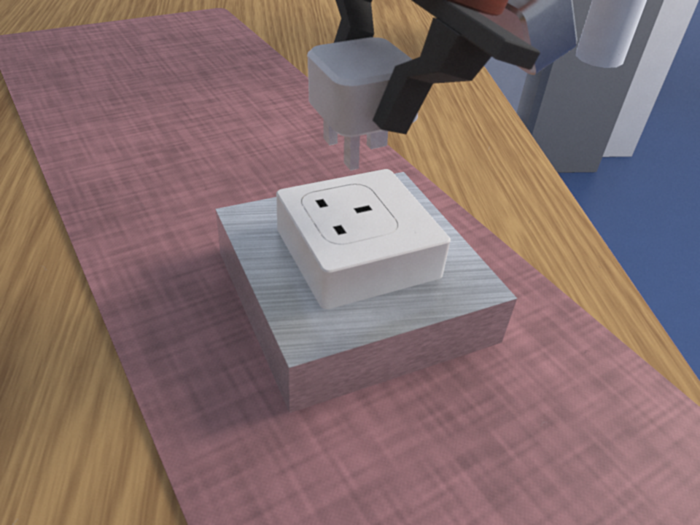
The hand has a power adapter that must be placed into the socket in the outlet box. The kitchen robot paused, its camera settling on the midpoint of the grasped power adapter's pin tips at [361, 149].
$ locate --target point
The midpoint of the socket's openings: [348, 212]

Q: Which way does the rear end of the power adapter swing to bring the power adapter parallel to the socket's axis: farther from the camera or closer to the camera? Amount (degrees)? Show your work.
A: If it were straight, the power adapter would be seen about 60° from end-on
It's seen about 60° from end-on
Its rear end leans 60 - 60 = 0°
So: 0°

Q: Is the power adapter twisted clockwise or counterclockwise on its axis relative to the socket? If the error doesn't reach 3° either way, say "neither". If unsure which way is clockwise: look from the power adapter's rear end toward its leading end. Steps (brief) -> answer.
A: Across its leading end, its midline runs from [336, 154] to [385, 144]
Matched to the socket, that would run from [336, 154] to [385, 144]
So it's rolled about 0°
So: neither

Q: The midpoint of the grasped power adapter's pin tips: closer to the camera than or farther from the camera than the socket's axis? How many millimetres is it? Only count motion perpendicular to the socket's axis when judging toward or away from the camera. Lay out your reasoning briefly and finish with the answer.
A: Leading end at [361, 149], socket at [348, 212]
Gap along the axis ≈ 38.1 mm
Pushed straight in, it lands at [355, 220]
Its miss has a component of 7.9 px closer to the camera
Scale that way ≈ 1.27 px/mm
Offset = 7.9 / 1.27 = 6.2 mm
So: 6.2 mm closer

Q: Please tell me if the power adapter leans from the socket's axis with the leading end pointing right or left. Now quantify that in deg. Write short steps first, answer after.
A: Leading end at [361, 149]
30 mm back along its center line: [363, 82]
If it were straight, that would be at [366, 82]
The difference has a component of 3.7 px left
At about 2.54 px/mm, that's 3.7 / 2.54 = 1.5 mm
Its rear end leans asin(1.5 / 30) = 3° that way, so its leading end points right
So: 3° right
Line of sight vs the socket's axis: 54°
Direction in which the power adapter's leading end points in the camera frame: [-0.02, 0.76, 0.66]
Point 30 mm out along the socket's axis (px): [352, 157]
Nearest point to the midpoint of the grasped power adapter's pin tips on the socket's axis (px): [354, 141]
